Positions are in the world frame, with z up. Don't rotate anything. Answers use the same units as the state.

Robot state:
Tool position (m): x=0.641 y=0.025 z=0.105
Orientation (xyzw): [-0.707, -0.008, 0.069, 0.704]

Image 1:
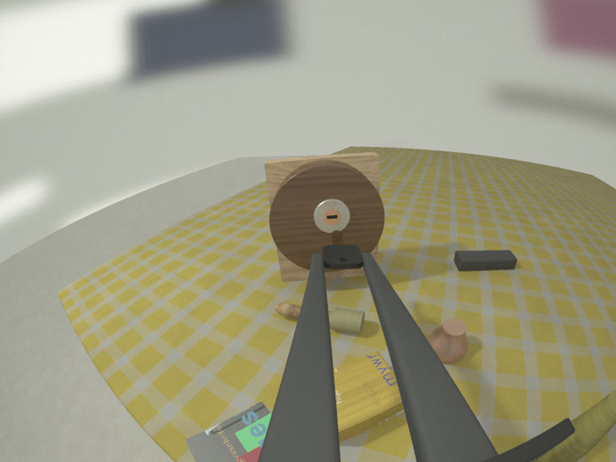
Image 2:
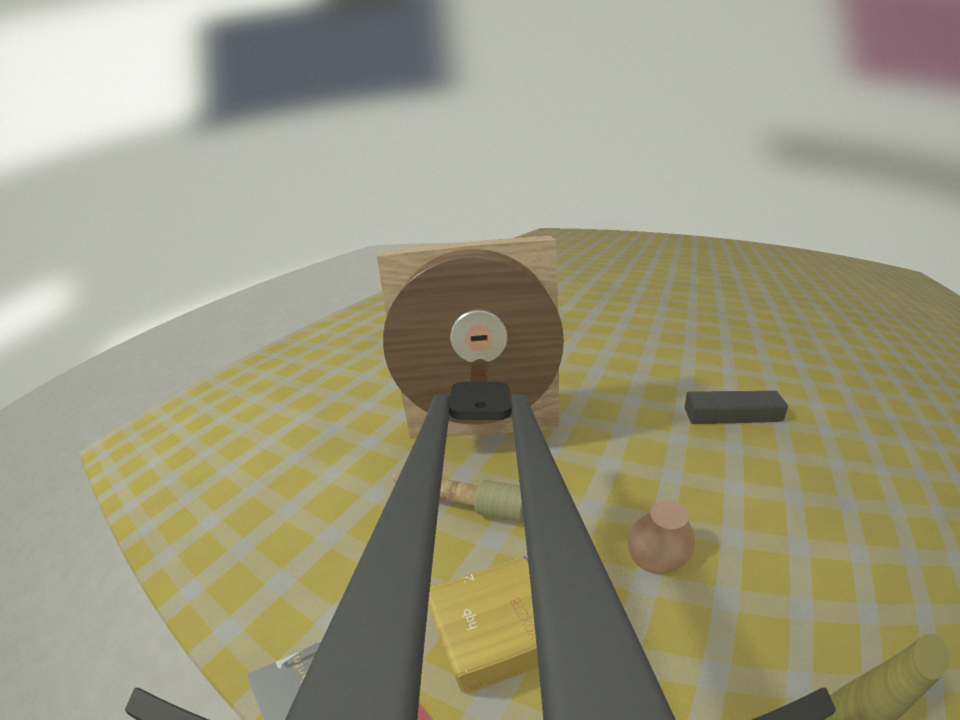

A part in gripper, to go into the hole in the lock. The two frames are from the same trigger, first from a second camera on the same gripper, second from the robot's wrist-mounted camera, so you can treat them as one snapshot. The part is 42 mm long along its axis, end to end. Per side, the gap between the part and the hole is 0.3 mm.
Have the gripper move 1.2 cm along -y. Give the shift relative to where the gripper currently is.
x=0.000 y=-0.012 z=0.000

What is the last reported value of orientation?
[-0.707, -0.008, 0.069, 0.704]
